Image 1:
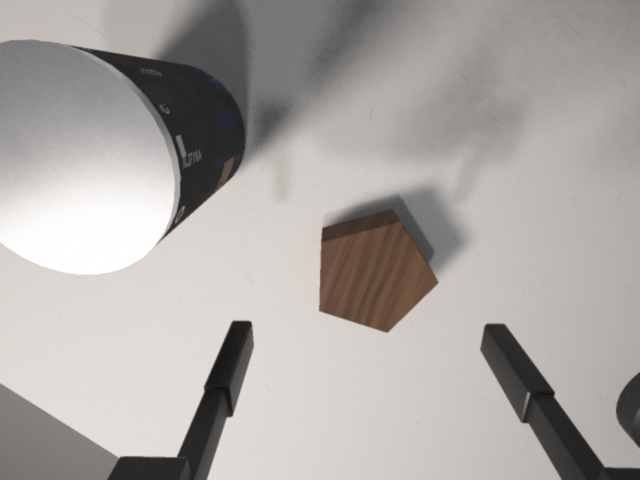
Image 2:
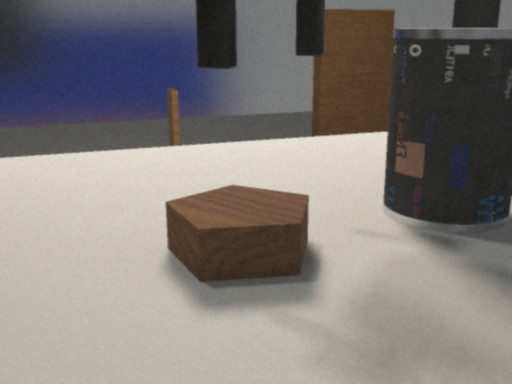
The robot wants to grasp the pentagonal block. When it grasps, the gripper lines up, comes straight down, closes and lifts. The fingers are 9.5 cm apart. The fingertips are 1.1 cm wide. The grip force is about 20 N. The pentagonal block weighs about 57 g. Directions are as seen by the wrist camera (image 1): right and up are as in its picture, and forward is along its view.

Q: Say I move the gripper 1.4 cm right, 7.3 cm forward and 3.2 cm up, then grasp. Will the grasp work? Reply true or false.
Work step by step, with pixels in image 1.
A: Open fingertips: [297, 253] and [453, 254]
Their height above the table: 1.6 cm
Way in: clear.
The fingers overlap it by 0.9 cm from their tips.
Width at the pads: 6.4 cm
Once gripped, the pads press on it about 20° from head-on.
Weight: about 57 g
Center of mass: [370, 270], 1.3 cm horizontally from the middle of where it's gripped
The pads can hold that.
Answer: true

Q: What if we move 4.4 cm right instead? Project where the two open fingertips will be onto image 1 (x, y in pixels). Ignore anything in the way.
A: [358, 334] and [589, 337]

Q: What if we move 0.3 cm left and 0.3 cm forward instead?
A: [248, 332] and [472, 335]

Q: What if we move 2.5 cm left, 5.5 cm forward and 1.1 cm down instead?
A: [227, 330] and [395, 332]

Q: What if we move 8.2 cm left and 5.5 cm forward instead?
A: [126, 309] and [292, 311]

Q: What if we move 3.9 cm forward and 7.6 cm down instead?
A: [266, 459] and [449, 464]

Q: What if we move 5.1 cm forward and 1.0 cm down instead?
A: [269, 329] and [441, 331]

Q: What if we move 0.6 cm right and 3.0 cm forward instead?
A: [275, 319] and [467, 321]

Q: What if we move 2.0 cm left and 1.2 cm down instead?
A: [206, 362] and [434, 365]
